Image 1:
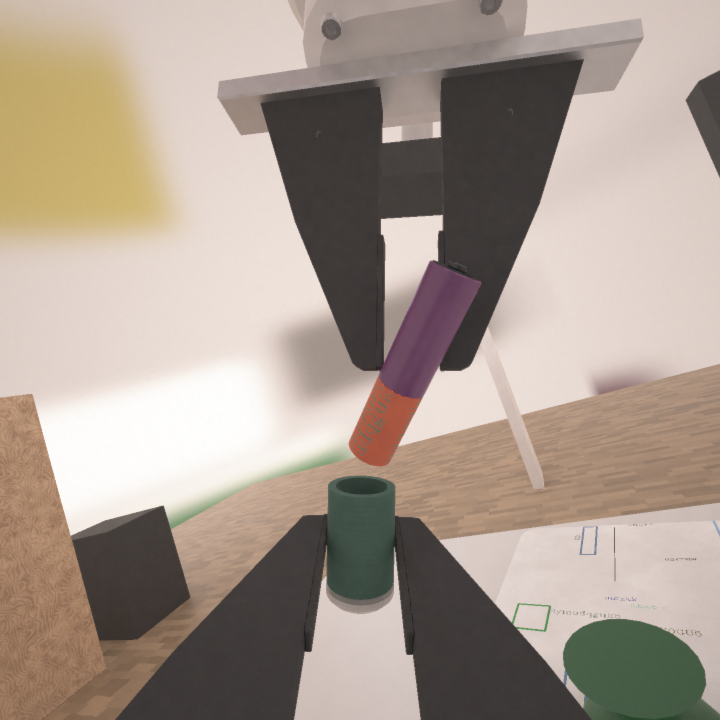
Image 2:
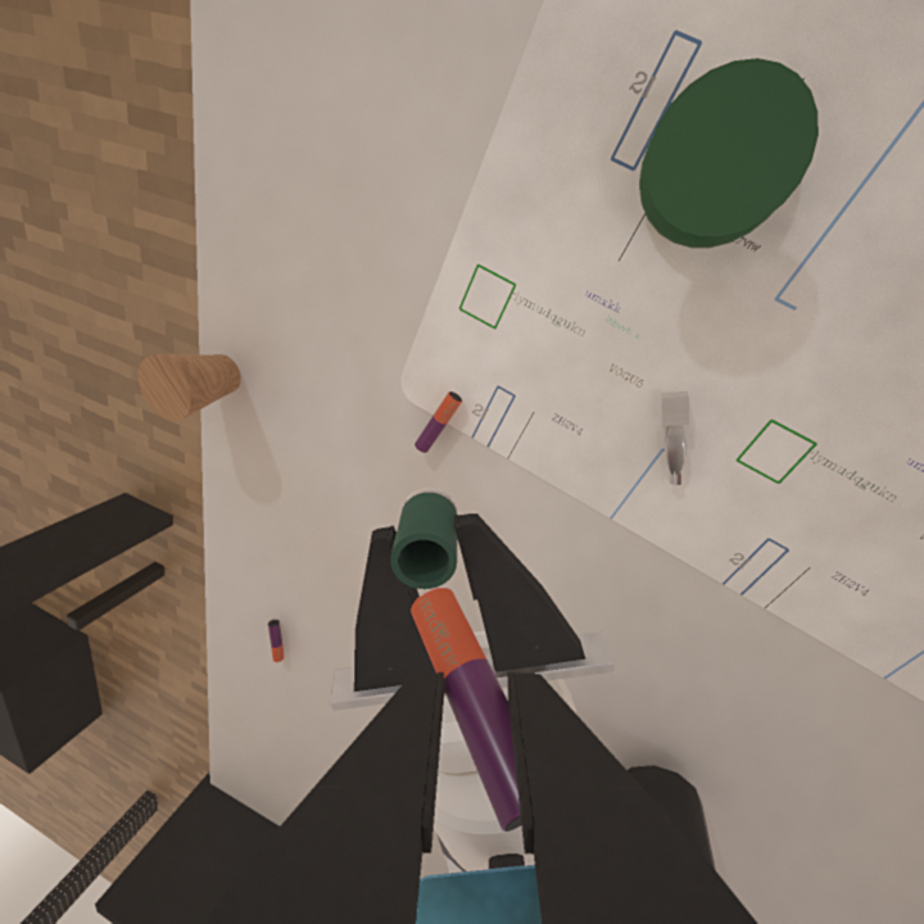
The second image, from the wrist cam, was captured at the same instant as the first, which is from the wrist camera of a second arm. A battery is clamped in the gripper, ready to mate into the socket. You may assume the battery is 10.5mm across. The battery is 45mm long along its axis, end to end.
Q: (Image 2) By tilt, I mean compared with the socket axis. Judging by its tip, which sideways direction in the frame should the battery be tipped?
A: Right
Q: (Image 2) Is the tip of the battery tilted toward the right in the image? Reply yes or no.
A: no
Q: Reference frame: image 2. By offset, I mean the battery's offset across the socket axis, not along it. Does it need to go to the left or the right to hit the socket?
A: left
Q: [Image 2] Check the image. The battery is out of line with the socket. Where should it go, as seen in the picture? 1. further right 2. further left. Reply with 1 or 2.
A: 2
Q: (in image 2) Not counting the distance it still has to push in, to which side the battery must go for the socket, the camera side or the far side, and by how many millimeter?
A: To the camera side, 4.1 mm.
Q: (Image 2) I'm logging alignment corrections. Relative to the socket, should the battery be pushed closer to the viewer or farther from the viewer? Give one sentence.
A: It should be pushed closer to the viewer.
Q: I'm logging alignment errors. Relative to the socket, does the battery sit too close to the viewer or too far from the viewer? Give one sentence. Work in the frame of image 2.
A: It sits too far from the viewer.
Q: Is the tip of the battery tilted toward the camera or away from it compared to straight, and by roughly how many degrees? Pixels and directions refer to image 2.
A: Toward the camera, 16°
